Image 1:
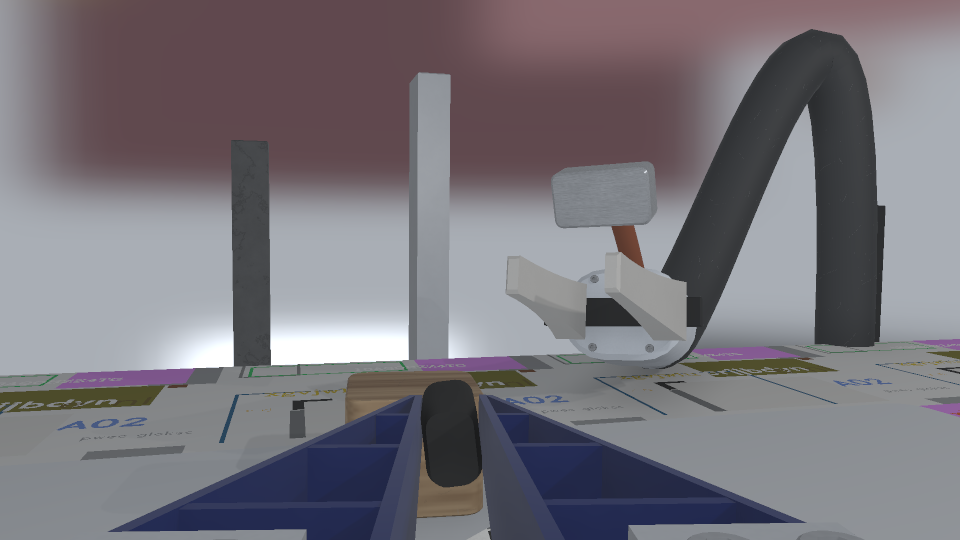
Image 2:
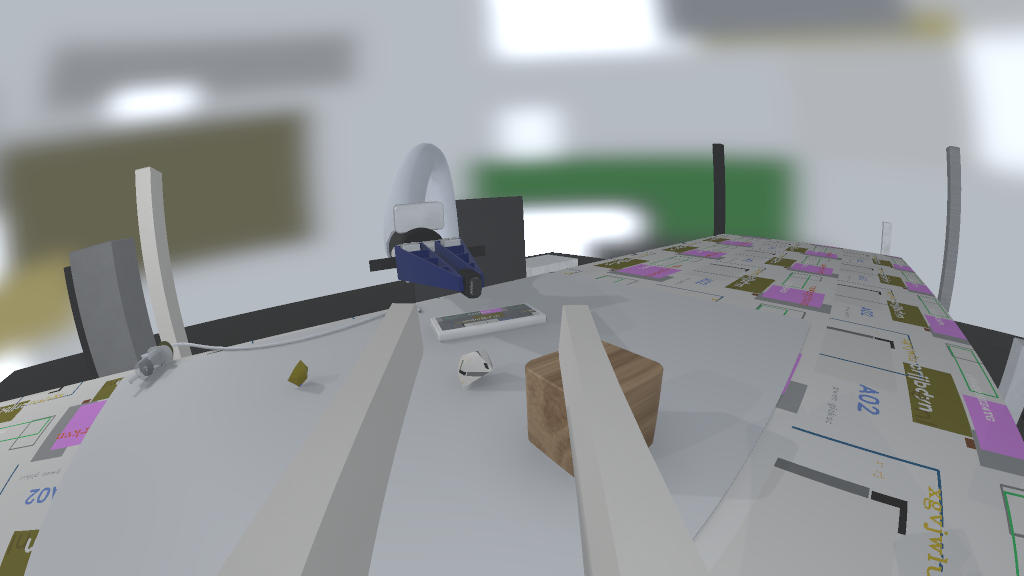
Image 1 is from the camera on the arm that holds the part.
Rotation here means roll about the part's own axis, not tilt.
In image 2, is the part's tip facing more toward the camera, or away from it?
toward

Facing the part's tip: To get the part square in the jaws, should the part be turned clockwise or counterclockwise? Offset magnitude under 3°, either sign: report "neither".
counterclockwise

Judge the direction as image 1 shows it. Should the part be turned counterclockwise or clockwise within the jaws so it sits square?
clockwise

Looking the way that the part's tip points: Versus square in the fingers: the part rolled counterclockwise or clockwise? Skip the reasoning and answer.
counterclockwise
